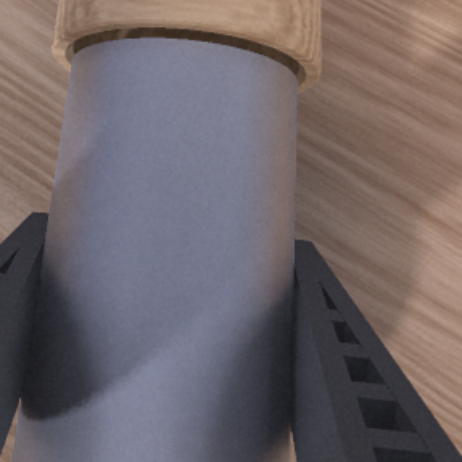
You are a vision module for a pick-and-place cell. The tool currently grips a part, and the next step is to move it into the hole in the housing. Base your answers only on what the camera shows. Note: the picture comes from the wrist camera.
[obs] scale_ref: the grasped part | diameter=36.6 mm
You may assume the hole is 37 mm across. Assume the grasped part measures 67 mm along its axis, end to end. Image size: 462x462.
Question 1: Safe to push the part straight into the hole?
Yes. It's lined up and straight, so push it straight in.
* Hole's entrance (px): (184,68)
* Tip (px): (183,75)
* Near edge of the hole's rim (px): (187,31)
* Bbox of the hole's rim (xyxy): [72, 30, 299, 99]
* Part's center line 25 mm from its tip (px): (169,241)
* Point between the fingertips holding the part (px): (166,281)
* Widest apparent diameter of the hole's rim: 228 px
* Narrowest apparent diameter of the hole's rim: 66 px
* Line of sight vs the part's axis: 74°
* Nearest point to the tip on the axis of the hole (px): (183,75)
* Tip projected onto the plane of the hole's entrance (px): (184,68)
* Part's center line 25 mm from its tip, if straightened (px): (169,241)
